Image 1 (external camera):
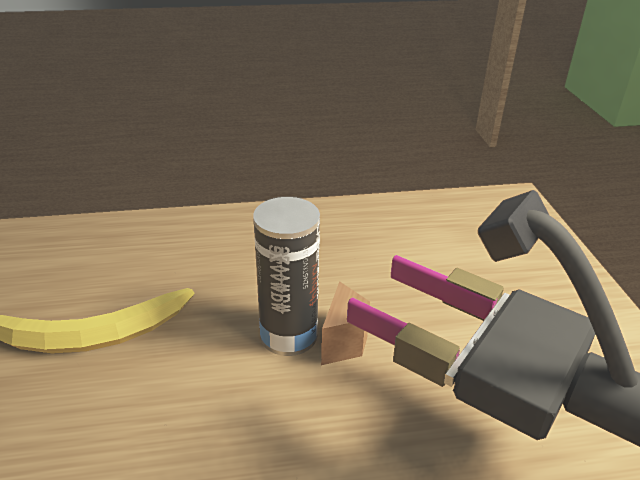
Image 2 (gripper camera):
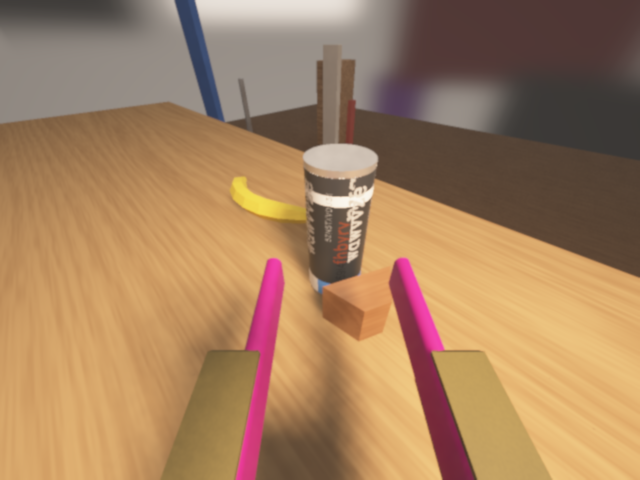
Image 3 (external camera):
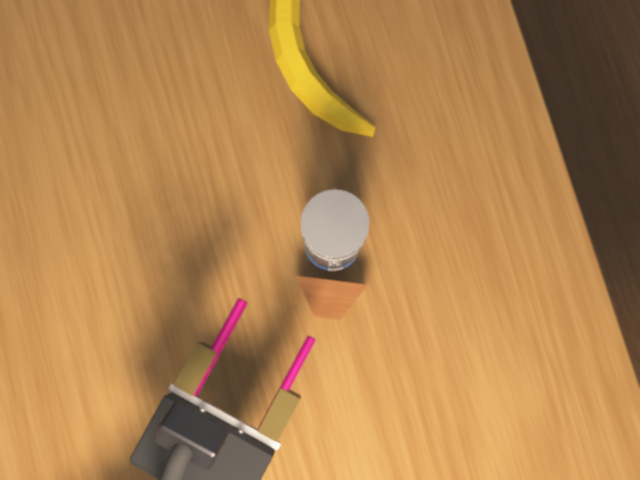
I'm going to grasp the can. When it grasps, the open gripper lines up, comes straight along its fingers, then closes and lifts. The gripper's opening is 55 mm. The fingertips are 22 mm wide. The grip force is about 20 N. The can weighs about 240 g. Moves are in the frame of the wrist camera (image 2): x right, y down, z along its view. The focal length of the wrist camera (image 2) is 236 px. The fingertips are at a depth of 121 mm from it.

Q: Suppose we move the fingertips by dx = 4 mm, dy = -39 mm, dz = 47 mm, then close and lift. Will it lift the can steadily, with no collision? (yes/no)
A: no

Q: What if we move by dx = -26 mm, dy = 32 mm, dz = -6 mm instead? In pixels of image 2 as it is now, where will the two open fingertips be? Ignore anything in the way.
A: (228, 338) and (341, 338)

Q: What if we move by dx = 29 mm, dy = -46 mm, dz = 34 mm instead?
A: (336, 195) and (419, 195)

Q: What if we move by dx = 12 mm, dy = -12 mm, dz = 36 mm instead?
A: (309, 246) and (391, 246)

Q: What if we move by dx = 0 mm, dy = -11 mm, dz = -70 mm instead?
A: (234, 265) and (487, 264)

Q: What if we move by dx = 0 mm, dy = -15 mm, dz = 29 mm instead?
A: (290, 243) and (376, 242)

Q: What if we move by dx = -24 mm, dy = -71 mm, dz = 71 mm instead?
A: (267, 173) and (335, 172)

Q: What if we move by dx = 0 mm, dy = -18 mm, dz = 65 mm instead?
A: (295, 238) and (365, 237)

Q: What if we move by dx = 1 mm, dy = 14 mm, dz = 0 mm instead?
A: (284, 300) and (391, 299)
